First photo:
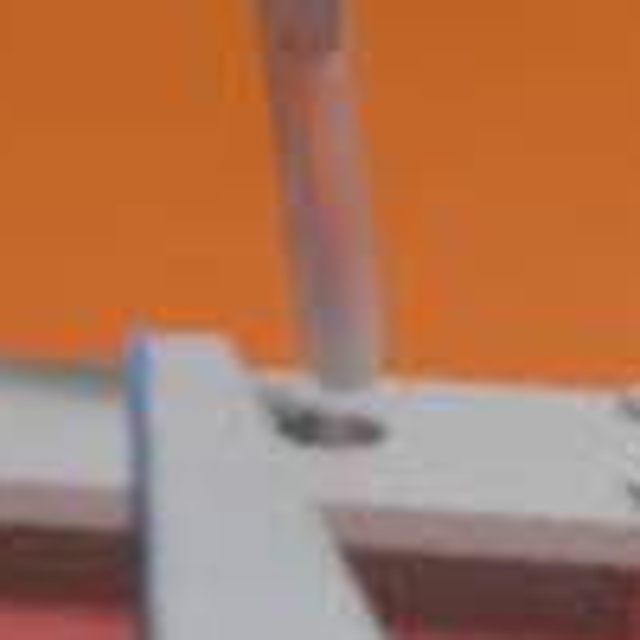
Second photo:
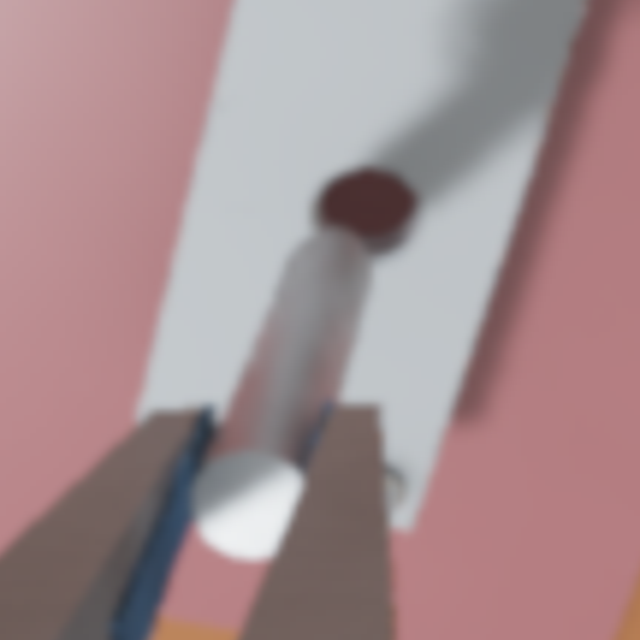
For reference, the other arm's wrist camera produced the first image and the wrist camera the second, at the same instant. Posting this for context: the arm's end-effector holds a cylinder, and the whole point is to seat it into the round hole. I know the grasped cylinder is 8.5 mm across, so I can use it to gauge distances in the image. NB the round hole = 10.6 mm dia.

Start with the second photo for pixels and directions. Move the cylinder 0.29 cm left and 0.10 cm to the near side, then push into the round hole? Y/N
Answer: No. That move goes the wrong way. Tilt the cylinder's tail end 6° right and 9° to the far side, pivoting on its tip. Shift the cylinder 0.29 cm right and 0.10 cm to the near side. Then push it straight in.
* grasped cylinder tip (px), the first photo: (346, 381)
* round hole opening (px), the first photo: (331, 426)
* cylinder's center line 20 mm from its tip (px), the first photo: (324, 201)
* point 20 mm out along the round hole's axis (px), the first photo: (336, 240)
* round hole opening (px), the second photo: (367, 216)
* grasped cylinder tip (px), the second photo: (336, 254)
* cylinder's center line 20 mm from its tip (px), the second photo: (307, 337)
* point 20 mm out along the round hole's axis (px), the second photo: (363, 323)
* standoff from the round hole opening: 0.61 cm
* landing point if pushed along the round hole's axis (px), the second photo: (338, 223)
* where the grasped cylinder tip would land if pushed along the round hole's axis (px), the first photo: (345, 437)
